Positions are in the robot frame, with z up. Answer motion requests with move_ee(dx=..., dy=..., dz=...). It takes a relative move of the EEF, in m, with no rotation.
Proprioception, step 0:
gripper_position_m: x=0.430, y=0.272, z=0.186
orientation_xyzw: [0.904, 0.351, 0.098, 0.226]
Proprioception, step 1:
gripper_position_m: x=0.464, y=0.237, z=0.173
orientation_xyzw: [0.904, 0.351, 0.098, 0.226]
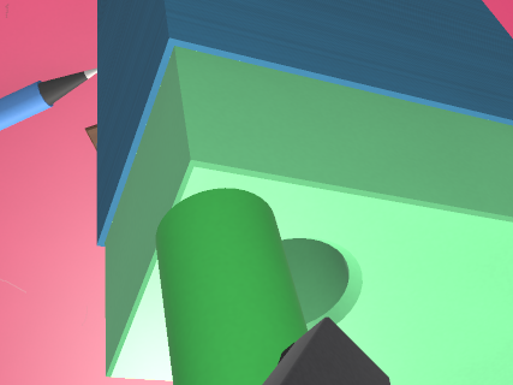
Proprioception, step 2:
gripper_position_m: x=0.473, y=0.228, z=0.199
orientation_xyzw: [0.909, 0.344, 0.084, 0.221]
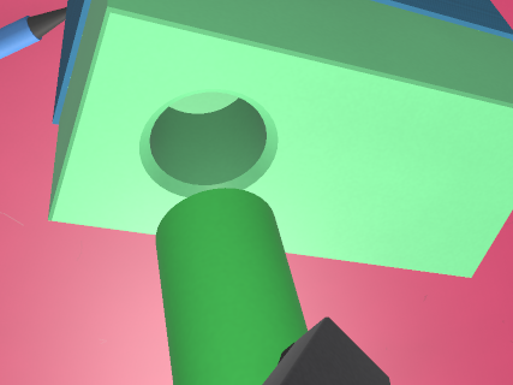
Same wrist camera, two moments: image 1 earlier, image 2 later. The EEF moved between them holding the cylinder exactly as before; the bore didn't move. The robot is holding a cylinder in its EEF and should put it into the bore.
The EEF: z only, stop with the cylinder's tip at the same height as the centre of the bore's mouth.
move_ee(dx=0.000, dy=0.000, dz=-0.028)
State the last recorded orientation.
[0.909, 0.344, 0.084, 0.221]
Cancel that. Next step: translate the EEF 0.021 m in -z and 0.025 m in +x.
move_ee(dx=0.025, dy=0.000, dz=-0.021)
